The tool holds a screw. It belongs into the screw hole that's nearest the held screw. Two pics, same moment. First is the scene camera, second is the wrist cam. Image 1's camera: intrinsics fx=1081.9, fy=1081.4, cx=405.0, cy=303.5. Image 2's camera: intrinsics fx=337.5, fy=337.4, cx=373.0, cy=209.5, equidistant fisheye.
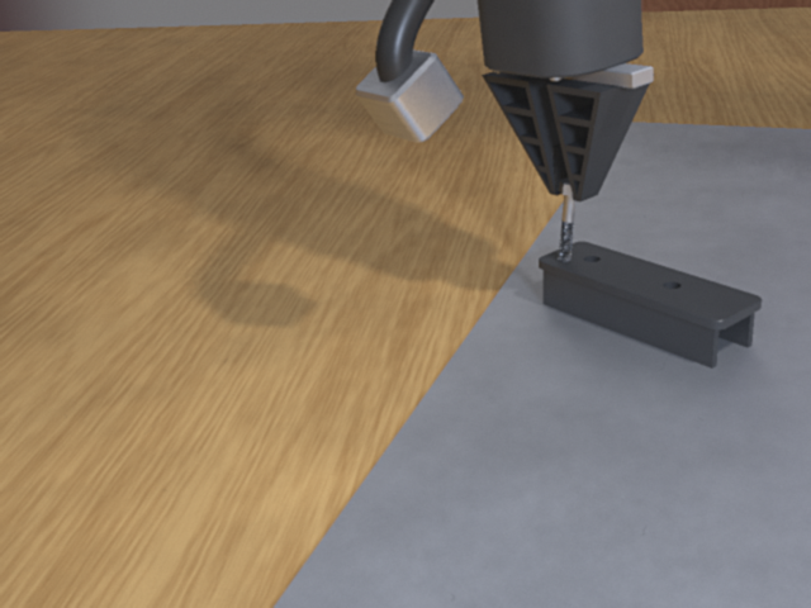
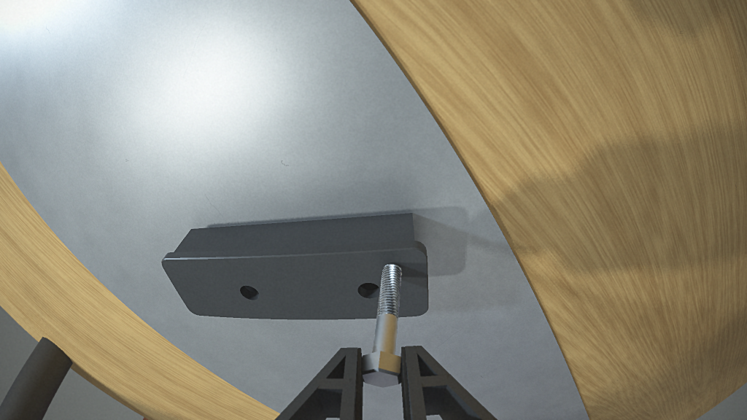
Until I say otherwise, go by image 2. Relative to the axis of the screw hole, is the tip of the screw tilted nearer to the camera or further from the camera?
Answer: Nearer
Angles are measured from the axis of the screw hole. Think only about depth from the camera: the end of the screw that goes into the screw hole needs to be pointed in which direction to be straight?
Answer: Away from the camera
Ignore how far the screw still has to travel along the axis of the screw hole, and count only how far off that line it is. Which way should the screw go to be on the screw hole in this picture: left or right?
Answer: left
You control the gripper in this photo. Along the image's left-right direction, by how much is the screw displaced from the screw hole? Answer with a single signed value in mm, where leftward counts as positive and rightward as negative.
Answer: -7.0 mm
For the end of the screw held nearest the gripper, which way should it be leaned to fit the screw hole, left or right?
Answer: right
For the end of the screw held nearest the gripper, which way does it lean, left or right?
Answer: left
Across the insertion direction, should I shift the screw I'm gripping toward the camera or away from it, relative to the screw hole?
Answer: I should shift it away from the camera.
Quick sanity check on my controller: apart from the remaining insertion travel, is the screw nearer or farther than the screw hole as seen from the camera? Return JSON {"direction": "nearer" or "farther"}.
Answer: {"direction": "nearer"}
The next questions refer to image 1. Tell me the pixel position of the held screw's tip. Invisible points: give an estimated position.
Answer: (564, 259)
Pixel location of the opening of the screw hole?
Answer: (591, 259)
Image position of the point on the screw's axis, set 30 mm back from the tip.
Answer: (570, 195)
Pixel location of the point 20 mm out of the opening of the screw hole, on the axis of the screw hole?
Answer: (592, 216)
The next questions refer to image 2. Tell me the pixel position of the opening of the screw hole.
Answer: (369, 290)
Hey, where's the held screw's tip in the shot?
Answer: (392, 270)
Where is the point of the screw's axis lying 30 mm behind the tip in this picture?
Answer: (383, 355)
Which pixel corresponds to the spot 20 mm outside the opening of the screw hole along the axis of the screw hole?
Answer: (364, 340)
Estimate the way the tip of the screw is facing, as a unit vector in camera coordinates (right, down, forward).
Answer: [0.11, -0.59, 0.80]
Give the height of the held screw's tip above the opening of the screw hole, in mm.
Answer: 0.4 mm
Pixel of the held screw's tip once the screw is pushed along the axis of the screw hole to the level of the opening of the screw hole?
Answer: (392, 269)
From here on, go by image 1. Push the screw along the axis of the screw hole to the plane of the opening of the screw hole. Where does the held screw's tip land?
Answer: (564, 260)
